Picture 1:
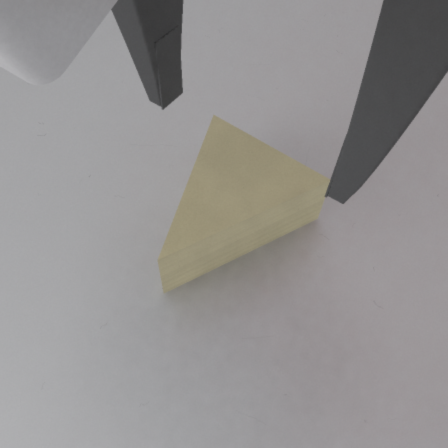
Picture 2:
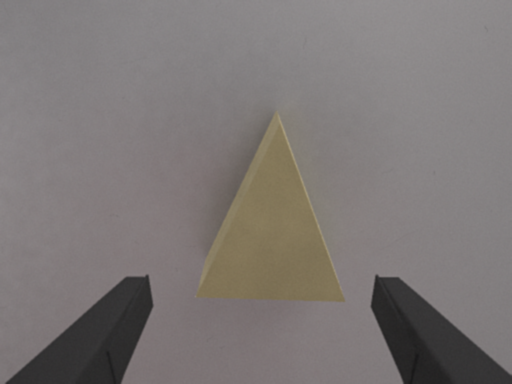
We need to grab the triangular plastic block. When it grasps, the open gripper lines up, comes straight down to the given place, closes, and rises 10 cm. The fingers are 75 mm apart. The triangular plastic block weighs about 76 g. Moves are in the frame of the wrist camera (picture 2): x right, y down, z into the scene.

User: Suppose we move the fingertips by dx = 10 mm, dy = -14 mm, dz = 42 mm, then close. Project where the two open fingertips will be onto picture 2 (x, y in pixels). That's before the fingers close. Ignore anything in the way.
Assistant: [200, 233] and [362, 233]

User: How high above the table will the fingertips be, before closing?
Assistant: 17 mm

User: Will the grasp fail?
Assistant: No

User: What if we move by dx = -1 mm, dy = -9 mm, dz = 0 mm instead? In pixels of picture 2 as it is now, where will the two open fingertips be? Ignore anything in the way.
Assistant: [147, 264] and [369, 265]

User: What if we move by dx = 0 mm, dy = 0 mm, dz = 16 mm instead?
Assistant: [164, 278] and [358, 278]

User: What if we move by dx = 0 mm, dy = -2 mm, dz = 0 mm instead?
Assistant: [151, 283] and [372, 284]

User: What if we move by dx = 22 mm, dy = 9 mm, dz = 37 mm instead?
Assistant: [226, 285] and [393, 286]
